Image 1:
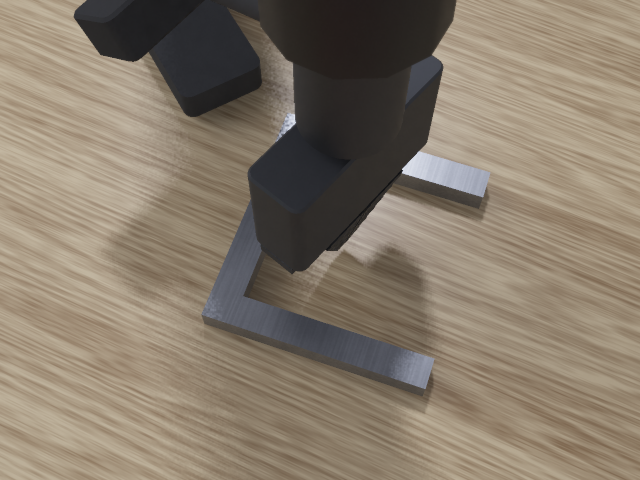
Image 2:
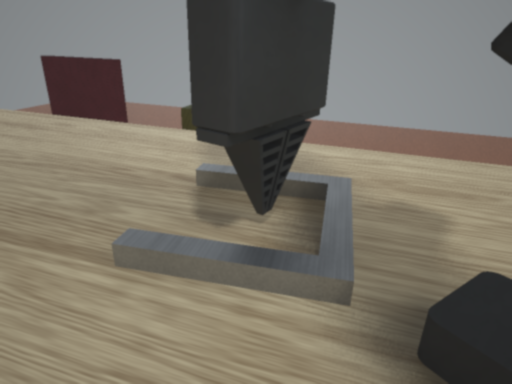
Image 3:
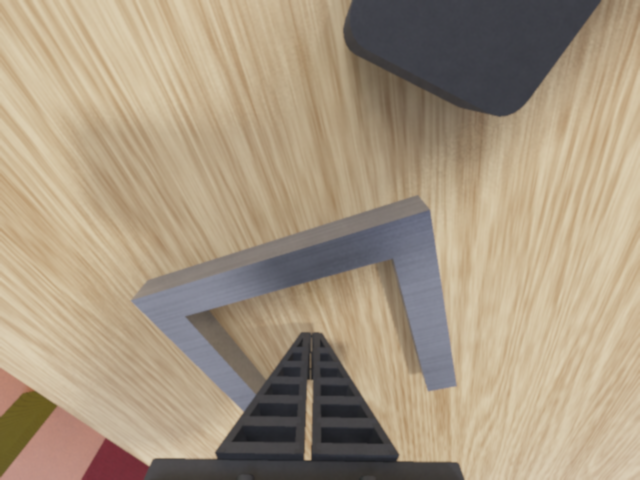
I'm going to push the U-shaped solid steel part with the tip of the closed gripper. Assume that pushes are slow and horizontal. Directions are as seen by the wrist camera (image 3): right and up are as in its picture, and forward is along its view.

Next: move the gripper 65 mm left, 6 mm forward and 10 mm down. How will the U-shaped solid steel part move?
It slides along with almost no turn.

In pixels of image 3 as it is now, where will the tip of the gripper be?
(182, 349)
